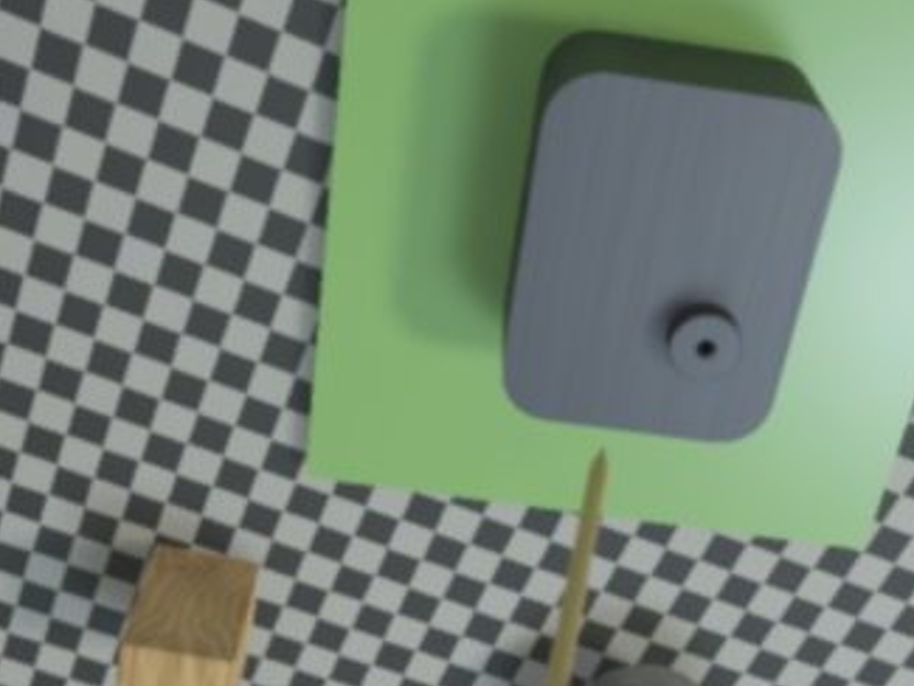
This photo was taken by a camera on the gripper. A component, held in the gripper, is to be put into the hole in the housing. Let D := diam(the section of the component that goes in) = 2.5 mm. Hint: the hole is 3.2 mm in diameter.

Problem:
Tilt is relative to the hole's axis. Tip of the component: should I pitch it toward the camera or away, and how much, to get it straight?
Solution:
Away, 6°
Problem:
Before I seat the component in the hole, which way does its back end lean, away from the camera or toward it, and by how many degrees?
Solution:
Away from the camera, by 6 degrees.
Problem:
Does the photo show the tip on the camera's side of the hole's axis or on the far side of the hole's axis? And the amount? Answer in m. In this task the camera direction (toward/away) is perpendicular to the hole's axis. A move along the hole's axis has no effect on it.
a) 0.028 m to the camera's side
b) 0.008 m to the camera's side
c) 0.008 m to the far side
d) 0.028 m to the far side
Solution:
a
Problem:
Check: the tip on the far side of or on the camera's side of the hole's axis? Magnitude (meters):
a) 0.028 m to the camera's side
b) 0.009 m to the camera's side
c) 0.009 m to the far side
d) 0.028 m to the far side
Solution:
a
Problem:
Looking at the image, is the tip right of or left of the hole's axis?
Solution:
Left
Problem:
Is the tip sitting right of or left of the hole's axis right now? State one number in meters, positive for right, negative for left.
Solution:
-0.018
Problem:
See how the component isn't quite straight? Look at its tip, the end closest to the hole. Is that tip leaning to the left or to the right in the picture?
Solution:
Right
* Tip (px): [603, 448]
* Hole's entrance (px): [705, 349]
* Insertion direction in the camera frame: [0.02, -0.55, 0.83]
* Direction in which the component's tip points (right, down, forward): [0.18, -0.66, 0.73]
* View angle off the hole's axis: 27 degrees
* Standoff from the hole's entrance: 0.079 m
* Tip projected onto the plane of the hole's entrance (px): [580, 226]
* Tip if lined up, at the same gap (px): [766, 596]
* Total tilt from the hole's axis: 12 degrees
